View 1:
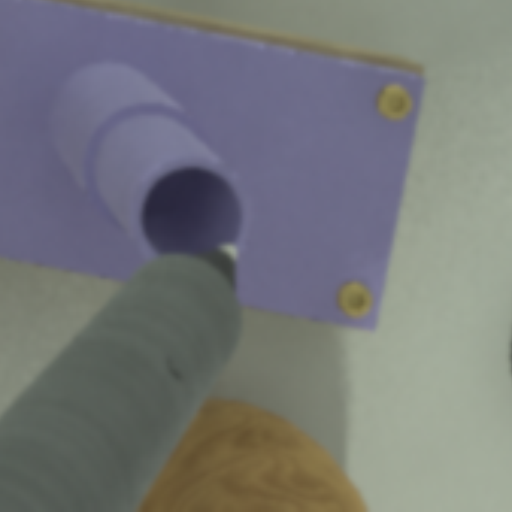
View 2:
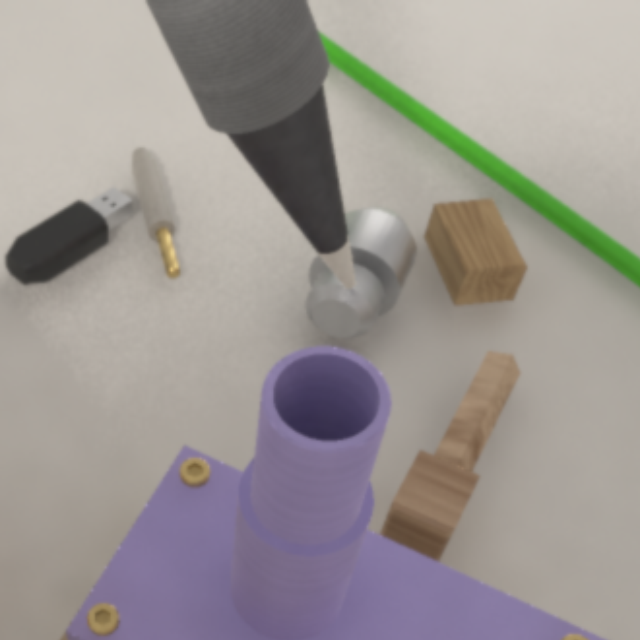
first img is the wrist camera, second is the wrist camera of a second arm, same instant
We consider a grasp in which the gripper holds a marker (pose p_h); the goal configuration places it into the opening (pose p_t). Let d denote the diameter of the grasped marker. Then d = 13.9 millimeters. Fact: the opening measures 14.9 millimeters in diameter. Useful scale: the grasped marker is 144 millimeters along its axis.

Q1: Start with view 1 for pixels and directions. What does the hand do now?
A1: Swing the marker's rear end 25° right, pivoting on its leading end. Move the marker 1.6 mm toward the bottom of the picture. Then guide it straight in.
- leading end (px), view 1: (231, 250)
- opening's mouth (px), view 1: (191, 217)
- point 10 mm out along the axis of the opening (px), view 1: (208, 235)
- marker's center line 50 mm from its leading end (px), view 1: (141, 367)
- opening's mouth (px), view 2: (326, 396)
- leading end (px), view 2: (350, 284)
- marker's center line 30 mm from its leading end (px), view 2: (264, 88)
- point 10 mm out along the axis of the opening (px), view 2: (334, 354)
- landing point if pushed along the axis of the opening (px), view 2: (328, 387)
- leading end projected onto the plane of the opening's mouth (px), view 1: (191, 206)
